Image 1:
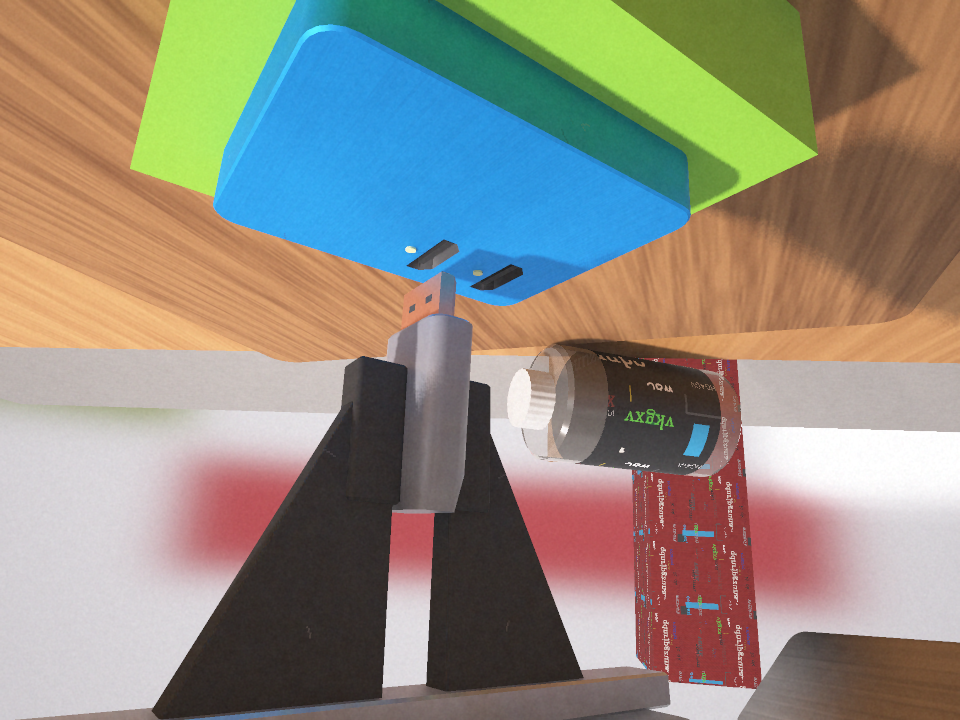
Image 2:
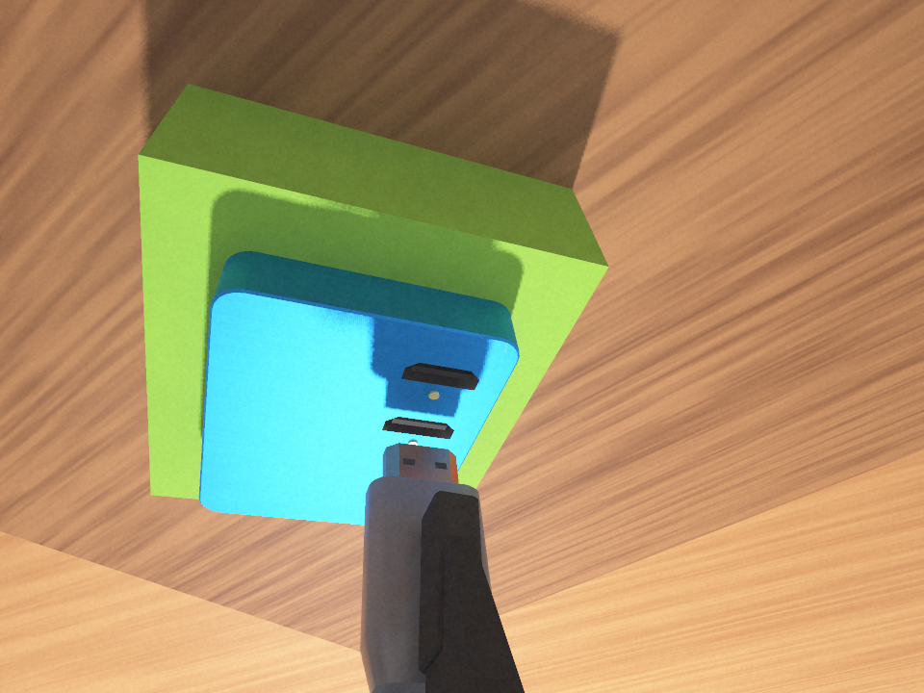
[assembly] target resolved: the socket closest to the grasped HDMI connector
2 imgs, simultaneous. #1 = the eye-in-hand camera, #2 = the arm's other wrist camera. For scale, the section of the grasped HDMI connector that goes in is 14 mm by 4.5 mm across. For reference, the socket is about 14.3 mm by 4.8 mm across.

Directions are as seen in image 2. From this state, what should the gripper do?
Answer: It's lined up and straight, so slide it straight in.
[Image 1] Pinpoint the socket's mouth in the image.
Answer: (434, 257)
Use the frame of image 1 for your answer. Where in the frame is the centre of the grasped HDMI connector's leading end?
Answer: (432, 285)
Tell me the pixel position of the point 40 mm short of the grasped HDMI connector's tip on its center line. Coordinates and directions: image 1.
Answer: (415, 502)
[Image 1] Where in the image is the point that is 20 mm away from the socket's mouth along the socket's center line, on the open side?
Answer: (426, 356)
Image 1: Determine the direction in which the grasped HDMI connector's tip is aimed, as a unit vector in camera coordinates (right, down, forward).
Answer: [0.05, -0.95, 0.30]
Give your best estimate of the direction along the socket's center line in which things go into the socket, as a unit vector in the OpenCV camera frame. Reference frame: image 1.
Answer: [0.05, -0.95, 0.29]
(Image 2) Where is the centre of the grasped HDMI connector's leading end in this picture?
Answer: (420, 452)
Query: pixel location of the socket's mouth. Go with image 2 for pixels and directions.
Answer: (419, 427)
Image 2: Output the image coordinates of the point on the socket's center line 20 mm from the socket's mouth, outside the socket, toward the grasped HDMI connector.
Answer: (424, 517)
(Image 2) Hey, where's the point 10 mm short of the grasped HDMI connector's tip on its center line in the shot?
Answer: (423, 497)
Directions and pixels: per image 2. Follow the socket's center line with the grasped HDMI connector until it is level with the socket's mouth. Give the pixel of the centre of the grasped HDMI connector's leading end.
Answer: (419, 427)
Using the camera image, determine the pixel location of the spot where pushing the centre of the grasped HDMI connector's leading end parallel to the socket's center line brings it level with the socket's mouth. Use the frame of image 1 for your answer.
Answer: (434, 257)
